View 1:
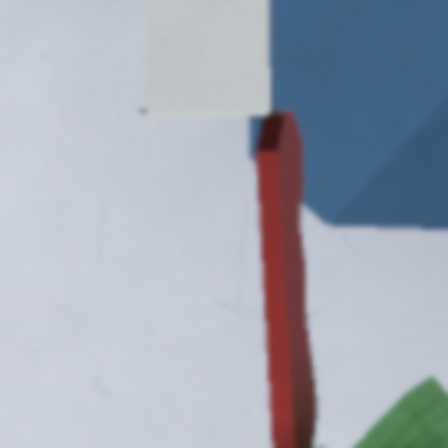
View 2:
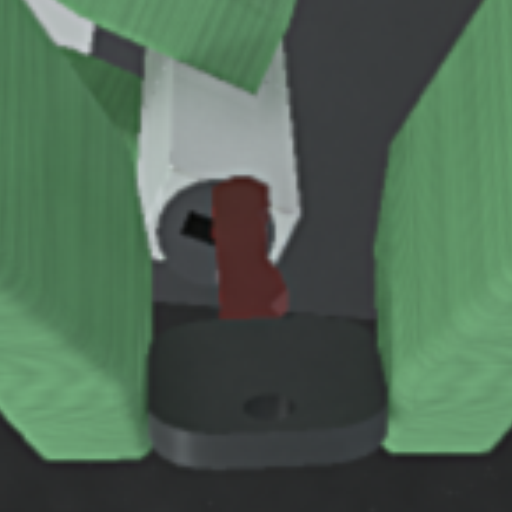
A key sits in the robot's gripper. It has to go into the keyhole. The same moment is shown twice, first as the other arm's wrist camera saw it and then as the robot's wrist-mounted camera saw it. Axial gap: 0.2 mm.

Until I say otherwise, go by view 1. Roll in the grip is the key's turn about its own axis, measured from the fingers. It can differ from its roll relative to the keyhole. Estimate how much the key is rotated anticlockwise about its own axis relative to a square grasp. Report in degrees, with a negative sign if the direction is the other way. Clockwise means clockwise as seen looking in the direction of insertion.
0
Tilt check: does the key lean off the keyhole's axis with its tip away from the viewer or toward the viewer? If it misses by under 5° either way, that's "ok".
ok
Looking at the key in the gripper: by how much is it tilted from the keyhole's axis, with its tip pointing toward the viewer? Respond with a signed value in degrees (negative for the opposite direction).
1
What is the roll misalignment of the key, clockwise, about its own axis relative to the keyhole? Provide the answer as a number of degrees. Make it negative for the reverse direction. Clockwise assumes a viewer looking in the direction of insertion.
-25
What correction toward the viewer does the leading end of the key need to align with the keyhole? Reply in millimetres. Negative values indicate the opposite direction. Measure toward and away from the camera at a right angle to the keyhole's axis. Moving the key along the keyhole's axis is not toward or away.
0.3
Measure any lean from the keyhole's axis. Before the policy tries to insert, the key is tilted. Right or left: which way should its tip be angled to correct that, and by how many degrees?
Right, 3 degrees
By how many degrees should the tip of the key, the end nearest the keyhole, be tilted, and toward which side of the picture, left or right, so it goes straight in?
3° to the right
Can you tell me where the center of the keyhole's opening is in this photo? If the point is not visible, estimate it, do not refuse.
x=208, y=110
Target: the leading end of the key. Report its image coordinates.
x=277, y=112
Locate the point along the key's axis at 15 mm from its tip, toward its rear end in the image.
x=287, y=289
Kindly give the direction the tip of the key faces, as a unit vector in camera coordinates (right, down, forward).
[-0.05, -1.00, 0.07]
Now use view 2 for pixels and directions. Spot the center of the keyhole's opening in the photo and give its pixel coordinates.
x=215, y=233
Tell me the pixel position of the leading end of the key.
x=241, y=184
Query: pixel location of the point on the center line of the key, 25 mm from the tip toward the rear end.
x=254, y=297
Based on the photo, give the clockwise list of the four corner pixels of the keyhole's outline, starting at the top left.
x=189, y=209, x=252, y=233, x=241, y=256, x=178, y=233
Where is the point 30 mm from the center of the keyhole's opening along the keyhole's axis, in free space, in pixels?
x=218, y=388
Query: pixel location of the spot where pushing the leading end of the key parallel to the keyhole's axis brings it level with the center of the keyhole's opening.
x=241, y=184
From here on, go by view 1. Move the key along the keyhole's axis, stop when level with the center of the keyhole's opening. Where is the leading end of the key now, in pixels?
x=277, y=109
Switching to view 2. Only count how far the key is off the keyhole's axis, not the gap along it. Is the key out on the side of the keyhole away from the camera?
No
